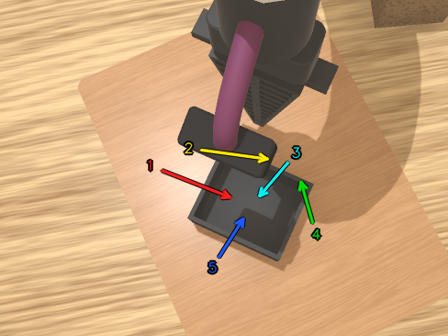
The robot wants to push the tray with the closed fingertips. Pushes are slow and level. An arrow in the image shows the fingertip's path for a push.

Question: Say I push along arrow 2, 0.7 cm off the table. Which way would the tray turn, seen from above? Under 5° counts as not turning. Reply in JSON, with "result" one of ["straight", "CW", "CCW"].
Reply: {"result": "CW"}

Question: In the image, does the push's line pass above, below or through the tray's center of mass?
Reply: Above it

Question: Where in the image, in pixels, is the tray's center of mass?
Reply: (251, 204)
